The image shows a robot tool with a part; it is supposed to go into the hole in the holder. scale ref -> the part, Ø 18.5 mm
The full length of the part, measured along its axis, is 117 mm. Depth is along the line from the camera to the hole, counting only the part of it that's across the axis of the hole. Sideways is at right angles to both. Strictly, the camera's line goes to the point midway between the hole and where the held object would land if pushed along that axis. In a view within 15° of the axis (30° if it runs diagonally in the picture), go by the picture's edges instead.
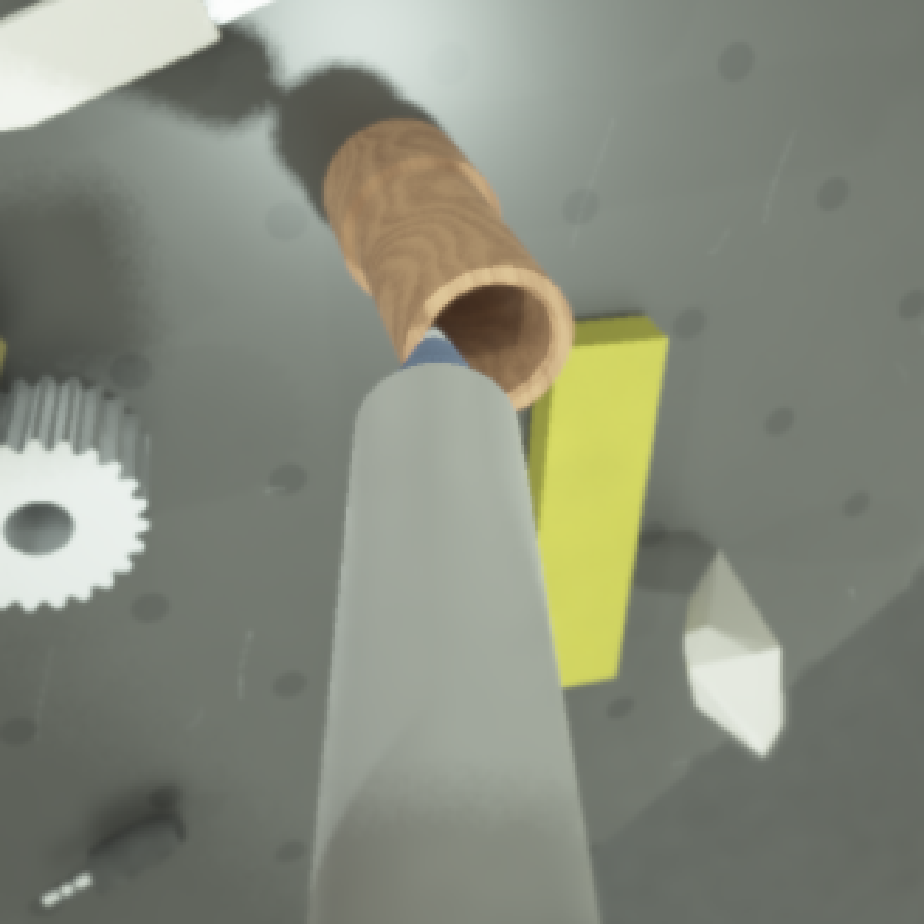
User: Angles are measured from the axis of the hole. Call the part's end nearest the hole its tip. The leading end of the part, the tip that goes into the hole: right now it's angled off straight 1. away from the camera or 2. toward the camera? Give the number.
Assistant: 1
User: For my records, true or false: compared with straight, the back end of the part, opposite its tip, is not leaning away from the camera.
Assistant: True
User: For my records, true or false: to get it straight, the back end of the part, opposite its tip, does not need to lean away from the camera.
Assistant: False
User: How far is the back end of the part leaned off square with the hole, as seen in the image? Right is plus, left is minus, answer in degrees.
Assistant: -12°
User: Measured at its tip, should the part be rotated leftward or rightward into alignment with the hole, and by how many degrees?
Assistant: Leftward, 12°
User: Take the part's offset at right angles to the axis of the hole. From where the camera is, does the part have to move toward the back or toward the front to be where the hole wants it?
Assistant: back
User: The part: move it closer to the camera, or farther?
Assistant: Farther
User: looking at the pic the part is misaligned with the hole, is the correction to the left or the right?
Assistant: to the right
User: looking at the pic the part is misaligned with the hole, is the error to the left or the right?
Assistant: to the left
